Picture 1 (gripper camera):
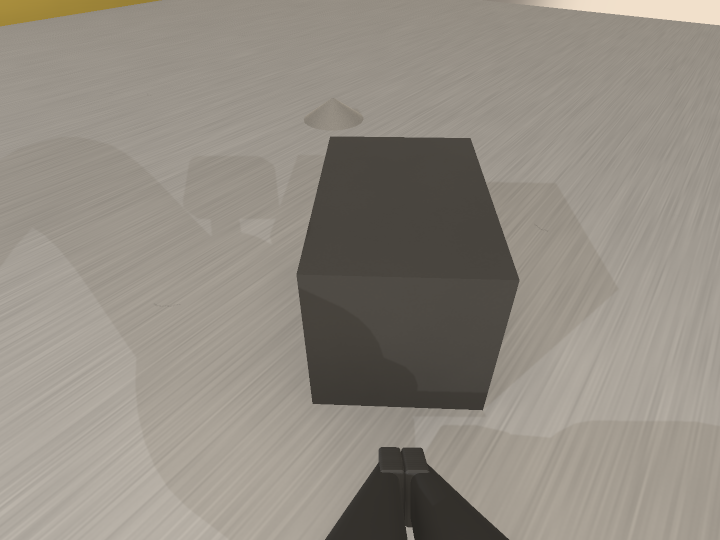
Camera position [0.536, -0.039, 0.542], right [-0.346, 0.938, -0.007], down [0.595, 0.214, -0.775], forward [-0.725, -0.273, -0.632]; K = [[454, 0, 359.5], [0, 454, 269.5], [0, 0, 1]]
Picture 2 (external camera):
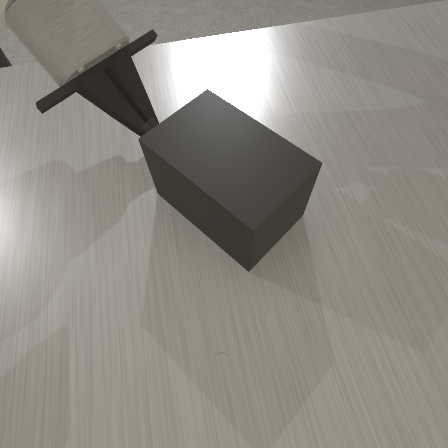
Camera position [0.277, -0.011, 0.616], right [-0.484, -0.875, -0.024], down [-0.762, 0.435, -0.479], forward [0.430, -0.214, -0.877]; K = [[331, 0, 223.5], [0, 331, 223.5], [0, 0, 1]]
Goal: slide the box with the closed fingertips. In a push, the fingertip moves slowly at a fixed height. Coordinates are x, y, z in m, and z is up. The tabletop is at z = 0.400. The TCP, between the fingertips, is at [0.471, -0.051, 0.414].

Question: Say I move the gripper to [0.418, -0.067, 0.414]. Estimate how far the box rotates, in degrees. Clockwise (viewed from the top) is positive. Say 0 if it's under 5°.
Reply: 0

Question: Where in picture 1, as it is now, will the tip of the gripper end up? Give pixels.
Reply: [399, 330]

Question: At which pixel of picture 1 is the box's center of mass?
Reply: [398, 259]

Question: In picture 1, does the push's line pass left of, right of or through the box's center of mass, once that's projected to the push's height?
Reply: Through it
